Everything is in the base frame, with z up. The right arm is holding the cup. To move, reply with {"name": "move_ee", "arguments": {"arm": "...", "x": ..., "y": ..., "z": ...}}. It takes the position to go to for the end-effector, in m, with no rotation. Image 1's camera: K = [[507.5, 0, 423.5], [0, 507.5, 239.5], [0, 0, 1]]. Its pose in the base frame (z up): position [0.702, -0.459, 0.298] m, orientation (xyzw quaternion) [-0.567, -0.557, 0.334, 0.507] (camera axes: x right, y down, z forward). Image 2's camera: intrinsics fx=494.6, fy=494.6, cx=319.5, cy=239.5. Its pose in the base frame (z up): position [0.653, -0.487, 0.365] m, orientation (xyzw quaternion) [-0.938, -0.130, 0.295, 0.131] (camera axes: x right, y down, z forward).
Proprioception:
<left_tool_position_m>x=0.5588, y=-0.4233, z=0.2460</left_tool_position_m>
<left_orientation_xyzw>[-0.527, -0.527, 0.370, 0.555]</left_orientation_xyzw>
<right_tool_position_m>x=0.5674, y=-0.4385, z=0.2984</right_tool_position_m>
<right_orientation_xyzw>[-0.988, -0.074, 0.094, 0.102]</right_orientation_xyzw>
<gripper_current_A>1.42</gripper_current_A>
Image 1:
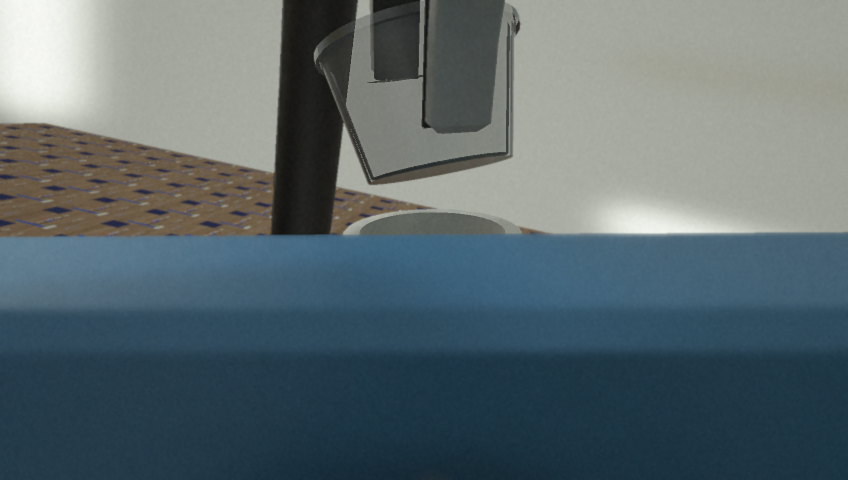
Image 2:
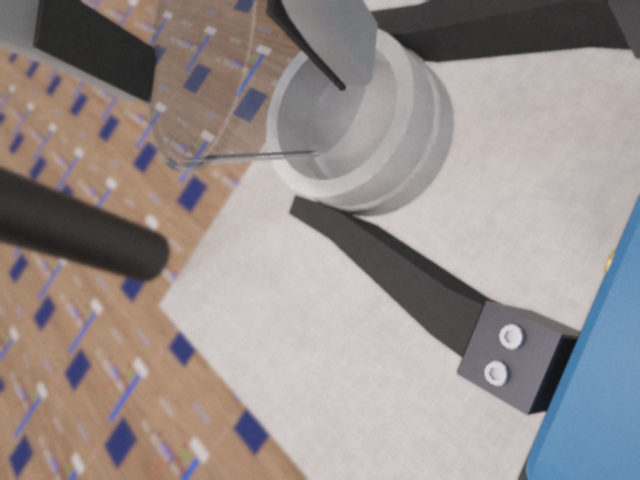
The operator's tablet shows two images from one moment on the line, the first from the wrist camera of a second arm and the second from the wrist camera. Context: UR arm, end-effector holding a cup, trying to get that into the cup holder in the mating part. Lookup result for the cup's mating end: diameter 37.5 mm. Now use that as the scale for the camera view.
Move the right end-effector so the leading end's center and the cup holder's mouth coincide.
{"name": "move_ee", "arguments": {"arm": "right", "x": 0.5605, "y": -0.4360, "z": 0.2808}}
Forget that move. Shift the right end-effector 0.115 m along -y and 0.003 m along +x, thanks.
{"name": "move_ee", "arguments": {"arm": "right", "x": 0.5704, "y": -0.5535, "z": 0.2984}}
